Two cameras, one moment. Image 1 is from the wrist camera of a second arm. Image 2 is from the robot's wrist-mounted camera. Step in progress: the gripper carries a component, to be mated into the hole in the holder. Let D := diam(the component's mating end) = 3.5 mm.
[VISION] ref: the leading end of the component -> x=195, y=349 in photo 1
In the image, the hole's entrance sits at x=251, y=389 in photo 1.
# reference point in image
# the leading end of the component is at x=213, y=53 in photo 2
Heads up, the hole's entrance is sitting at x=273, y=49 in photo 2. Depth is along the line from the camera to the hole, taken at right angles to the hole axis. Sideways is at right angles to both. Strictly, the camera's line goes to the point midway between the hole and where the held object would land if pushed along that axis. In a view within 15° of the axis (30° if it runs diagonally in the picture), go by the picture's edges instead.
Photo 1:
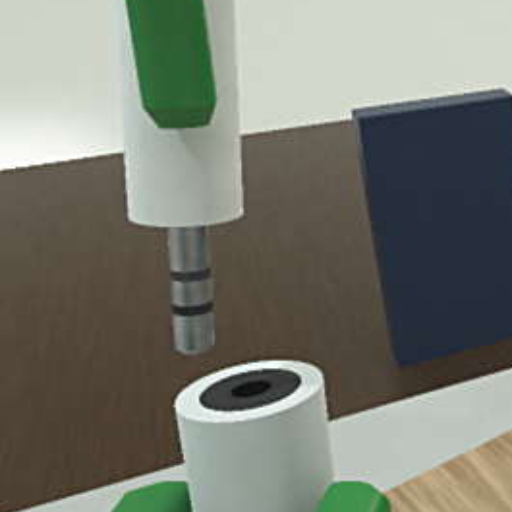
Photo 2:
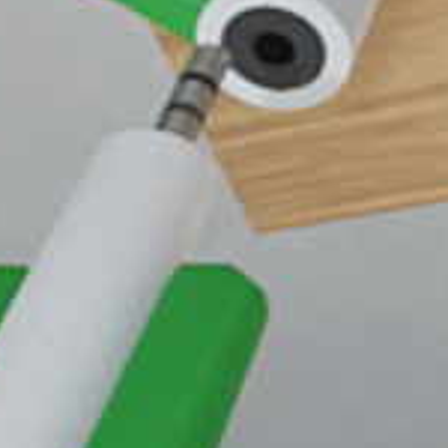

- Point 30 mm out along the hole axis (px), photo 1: x=213, y=111
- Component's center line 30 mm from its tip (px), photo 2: x=71, y=349
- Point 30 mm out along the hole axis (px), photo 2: x=150, y=297
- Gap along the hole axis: 6.5 mm
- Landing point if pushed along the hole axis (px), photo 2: x=238, y=10
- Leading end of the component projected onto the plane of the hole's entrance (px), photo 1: x=204, y=408

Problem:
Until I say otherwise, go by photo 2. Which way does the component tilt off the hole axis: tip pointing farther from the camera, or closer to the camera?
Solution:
Closer

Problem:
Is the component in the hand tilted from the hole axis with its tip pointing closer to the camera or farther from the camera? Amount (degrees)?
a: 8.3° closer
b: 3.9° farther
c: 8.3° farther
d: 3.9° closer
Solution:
d

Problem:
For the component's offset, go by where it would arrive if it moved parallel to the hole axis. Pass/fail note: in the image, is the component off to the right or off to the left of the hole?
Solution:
Off to the left

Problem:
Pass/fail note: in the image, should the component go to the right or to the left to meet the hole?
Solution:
To the right

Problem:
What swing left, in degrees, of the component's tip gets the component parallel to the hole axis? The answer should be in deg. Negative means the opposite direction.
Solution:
-2.5

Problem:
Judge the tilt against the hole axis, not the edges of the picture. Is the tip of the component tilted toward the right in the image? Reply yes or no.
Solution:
no

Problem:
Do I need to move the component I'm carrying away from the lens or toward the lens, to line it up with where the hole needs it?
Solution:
I need to move it away from the lens.

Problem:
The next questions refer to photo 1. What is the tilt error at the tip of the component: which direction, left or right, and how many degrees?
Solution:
Left, 4.6°

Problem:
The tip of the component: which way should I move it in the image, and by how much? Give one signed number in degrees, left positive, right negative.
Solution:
-4.6°

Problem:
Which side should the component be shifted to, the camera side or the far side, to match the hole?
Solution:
The far side, 2.3 mm.

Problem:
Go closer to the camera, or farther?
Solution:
Farther.
